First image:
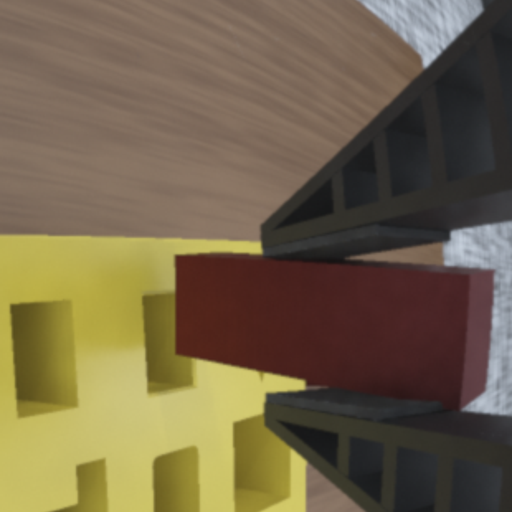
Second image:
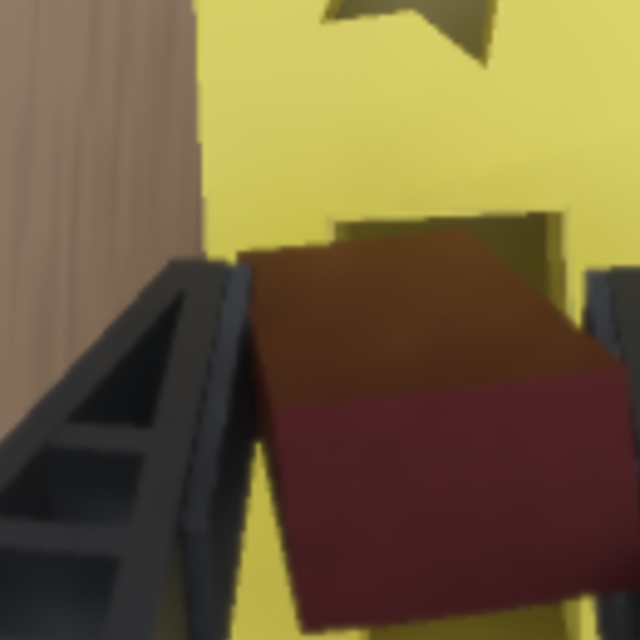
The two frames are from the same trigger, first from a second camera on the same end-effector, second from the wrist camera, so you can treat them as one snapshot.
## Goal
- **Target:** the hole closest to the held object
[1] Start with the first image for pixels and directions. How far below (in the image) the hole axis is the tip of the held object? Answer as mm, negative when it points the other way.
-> -7
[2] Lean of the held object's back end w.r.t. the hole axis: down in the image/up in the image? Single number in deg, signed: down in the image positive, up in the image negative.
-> 8
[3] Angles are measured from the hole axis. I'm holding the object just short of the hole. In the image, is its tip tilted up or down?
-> Up
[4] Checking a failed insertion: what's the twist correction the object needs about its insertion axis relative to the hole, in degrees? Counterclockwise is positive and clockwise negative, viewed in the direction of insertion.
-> -3°
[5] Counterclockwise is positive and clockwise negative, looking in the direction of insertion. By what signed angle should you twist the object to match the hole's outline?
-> -3°
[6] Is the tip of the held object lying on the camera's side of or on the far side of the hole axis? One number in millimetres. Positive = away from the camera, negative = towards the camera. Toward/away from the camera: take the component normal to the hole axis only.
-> -1
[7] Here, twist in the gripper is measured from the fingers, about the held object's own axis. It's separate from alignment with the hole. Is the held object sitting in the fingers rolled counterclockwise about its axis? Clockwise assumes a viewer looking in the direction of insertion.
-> Yes
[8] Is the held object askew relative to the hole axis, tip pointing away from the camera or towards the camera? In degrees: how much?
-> 1 deg away
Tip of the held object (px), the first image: (198, 301)
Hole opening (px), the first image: (171, 341)
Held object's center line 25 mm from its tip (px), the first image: (316, 316)
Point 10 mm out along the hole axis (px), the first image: (212, 341)
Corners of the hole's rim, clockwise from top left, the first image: (143, 294), (190, 291), (195, 385), (149, 394)
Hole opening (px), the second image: (452, 296)
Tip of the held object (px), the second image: (358, 317)
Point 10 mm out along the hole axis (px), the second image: (454, 316)
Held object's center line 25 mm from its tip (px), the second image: (398, 388)
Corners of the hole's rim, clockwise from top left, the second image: (333, 222), (563, 211), (570, 367), (341, 378)
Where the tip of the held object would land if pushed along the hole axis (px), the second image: (361, 302)
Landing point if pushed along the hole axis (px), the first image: (167, 303)
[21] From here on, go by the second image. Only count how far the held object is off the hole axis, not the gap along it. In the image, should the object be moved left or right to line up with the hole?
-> Right
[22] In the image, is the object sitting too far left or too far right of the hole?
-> Left
